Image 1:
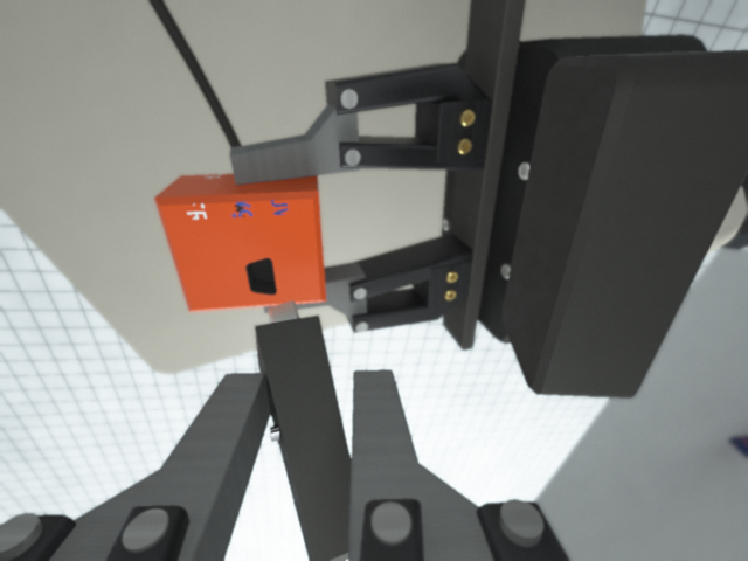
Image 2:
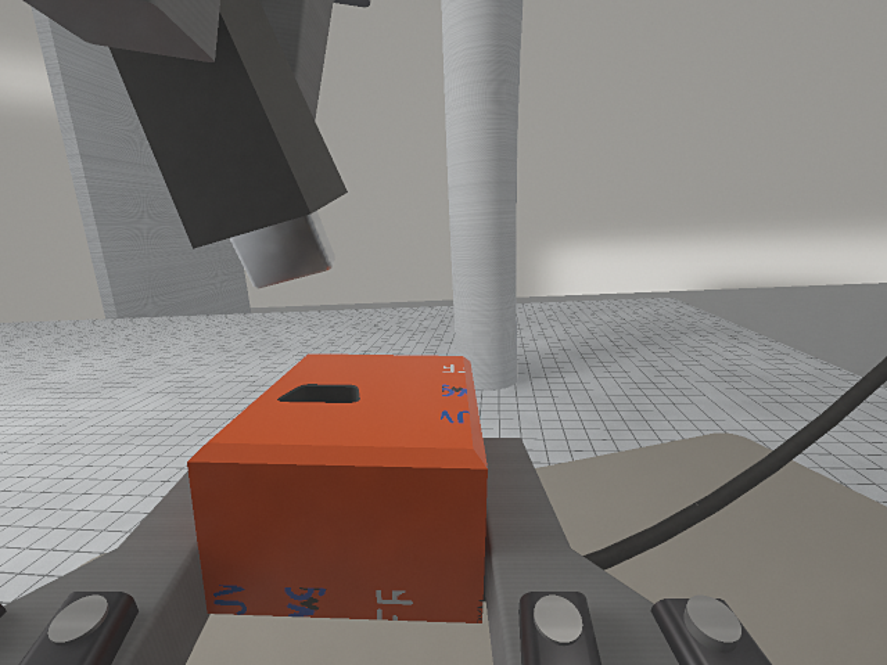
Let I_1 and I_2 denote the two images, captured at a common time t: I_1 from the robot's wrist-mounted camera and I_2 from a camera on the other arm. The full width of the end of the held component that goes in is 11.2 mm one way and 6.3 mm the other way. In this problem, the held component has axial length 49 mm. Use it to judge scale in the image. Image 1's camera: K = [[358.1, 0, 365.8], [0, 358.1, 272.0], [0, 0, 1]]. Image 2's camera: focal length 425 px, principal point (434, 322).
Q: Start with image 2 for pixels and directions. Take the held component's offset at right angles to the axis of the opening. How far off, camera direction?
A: 6.9 mm too close to the camera.
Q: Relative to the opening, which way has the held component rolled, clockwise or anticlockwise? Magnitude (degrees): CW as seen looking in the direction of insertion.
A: clockwise, 6 degrees
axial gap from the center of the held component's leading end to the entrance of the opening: 19.8 mm
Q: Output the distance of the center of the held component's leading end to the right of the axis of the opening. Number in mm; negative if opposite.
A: -2.2
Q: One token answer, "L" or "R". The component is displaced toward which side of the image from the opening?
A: L
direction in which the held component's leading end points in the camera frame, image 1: [-0.34, -0.69, 0.64]
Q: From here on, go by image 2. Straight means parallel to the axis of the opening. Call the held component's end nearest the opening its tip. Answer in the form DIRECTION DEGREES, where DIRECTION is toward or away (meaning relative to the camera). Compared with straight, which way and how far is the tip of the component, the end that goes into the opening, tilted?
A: away 7
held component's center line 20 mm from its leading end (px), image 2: (229, 109)
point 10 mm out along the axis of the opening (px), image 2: (320, 331)
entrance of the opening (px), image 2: (323, 392)
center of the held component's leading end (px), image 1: (281, 316)
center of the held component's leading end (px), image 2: (300, 272)
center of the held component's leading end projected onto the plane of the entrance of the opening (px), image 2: (309, 411)
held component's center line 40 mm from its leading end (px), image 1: (324, 494)
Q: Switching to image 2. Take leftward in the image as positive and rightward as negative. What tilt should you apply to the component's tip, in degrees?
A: 19°
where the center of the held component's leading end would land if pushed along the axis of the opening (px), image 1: (286, 275)
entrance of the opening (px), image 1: (261, 277)
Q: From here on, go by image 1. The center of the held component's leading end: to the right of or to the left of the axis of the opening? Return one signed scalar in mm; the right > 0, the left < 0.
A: 6.9
